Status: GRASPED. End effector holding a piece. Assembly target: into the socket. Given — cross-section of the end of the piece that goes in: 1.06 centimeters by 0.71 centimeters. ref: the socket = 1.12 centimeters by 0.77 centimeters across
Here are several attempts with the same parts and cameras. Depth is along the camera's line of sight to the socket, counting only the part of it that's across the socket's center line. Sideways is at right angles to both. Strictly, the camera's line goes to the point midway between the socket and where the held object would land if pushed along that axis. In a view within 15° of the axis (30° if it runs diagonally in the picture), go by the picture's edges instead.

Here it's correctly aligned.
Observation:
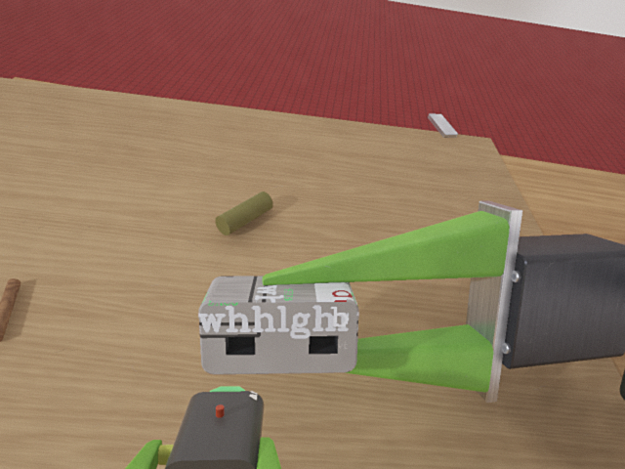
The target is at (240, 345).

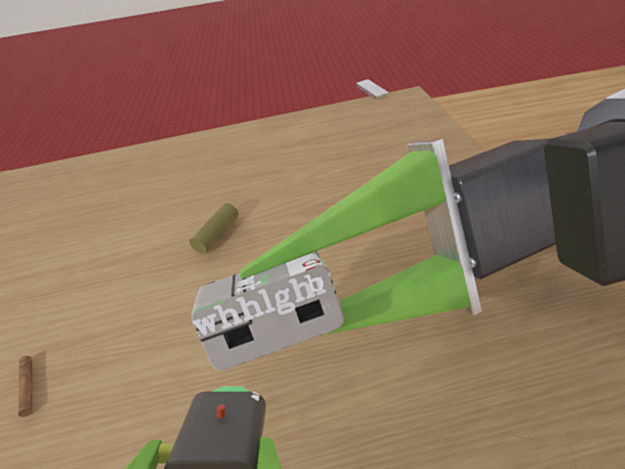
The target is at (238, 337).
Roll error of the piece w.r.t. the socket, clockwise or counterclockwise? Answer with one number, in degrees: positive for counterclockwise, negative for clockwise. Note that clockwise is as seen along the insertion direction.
-18
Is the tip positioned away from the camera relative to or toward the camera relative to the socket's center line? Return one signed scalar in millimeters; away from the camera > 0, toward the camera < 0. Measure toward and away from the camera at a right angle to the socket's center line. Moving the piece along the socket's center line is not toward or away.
-3.5

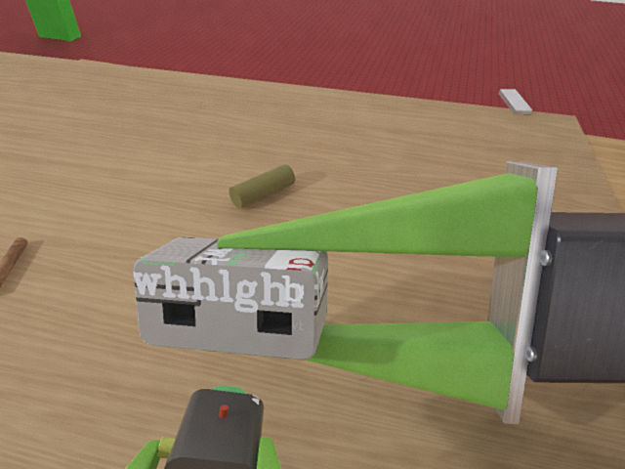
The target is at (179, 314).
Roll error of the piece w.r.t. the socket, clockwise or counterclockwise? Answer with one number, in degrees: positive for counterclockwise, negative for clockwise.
-9
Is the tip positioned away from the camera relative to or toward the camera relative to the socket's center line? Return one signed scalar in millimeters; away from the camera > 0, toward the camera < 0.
+6.3

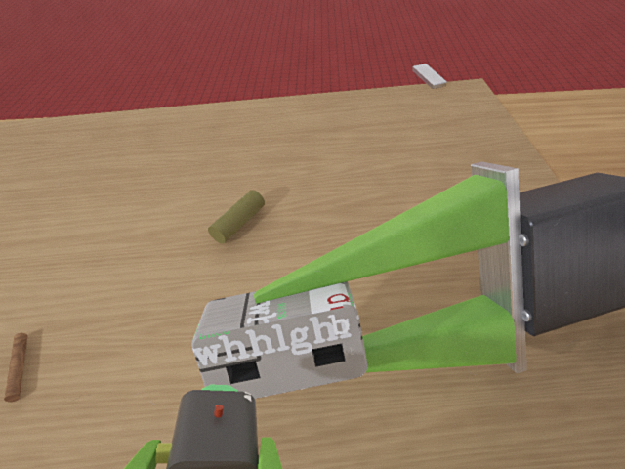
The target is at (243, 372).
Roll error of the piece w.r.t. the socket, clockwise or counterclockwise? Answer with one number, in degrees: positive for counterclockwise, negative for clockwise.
-20
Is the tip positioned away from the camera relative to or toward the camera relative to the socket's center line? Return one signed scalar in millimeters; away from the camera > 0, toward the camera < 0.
-6.1

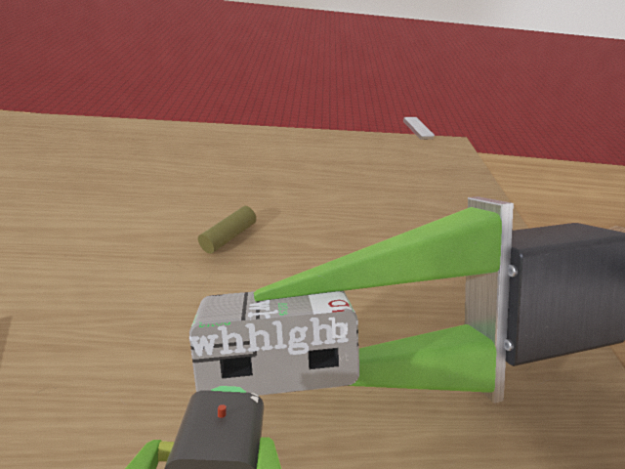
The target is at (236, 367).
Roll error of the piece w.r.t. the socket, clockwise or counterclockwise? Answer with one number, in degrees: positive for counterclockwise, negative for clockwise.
-8
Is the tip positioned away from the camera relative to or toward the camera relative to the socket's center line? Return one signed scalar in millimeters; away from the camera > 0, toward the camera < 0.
-2.2
